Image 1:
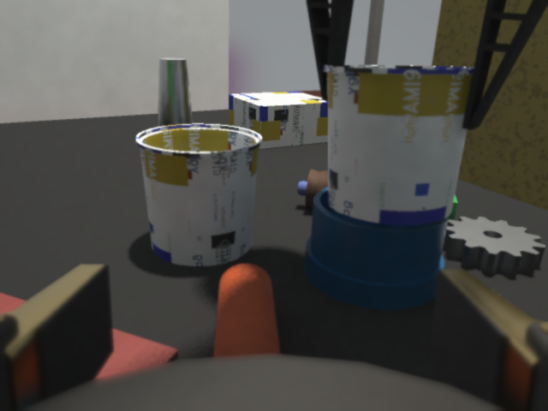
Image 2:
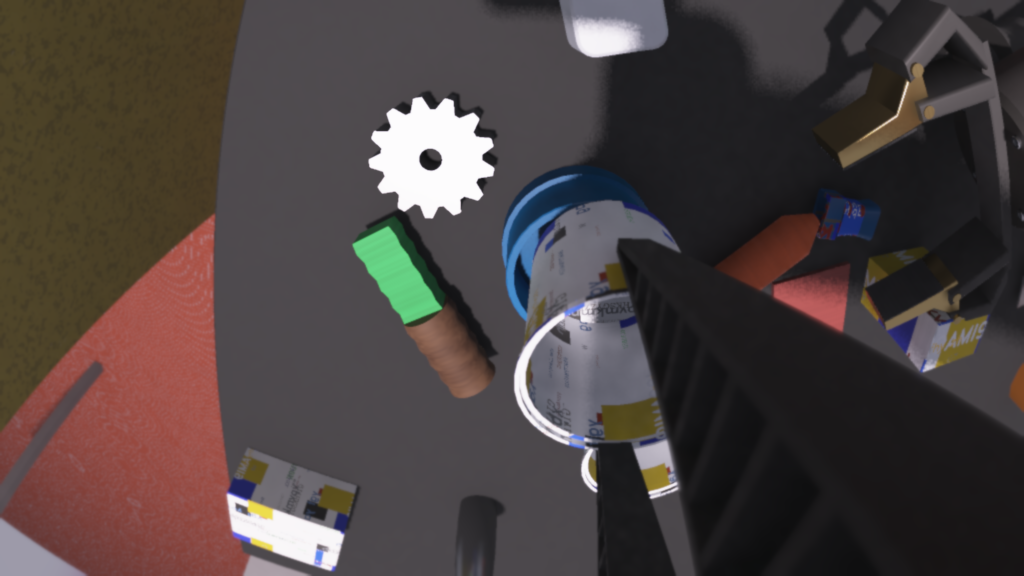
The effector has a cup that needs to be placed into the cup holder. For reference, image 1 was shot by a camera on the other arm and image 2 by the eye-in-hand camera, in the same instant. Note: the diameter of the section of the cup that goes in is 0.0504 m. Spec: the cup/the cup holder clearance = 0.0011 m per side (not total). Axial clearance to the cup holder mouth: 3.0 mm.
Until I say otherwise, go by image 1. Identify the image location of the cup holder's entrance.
(379,203)
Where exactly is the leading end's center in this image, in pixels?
(388,203)
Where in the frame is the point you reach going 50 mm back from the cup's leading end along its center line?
(398,81)
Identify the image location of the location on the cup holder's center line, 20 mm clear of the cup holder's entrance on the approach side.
(385,159)
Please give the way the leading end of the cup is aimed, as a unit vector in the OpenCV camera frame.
[-0.01, 0.95, 0.31]
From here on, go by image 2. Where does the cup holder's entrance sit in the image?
(587,278)
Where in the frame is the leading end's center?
(605,266)
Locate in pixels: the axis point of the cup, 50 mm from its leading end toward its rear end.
(625,369)
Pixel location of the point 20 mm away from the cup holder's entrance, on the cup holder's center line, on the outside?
(594,309)
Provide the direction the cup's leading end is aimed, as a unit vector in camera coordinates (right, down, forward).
[0.04, -0.58, 0.81]
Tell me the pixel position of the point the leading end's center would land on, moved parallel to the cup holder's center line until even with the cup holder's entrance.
(603,262)
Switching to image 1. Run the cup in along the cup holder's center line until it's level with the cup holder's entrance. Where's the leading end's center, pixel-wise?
(387,210)
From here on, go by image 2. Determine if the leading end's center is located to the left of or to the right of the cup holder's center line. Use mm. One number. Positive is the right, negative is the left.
+7
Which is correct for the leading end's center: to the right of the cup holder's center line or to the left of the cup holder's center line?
right
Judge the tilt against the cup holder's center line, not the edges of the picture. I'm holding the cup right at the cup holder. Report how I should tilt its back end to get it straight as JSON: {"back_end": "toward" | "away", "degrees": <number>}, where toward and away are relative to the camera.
{"back_end": "toward", "degrees": 3}
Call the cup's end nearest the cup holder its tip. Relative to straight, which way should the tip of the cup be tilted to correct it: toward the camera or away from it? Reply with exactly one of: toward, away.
away
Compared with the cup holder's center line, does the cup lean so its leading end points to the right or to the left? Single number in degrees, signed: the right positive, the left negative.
+3
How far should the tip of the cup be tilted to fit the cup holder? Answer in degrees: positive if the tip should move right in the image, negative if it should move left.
-3°
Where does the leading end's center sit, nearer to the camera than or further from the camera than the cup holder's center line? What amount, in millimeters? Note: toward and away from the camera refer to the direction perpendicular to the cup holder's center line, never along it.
nearer, 4 mm
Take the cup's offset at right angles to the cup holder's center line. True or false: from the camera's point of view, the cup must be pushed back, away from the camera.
True
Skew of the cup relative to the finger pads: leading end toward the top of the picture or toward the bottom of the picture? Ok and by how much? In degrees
up, 6°
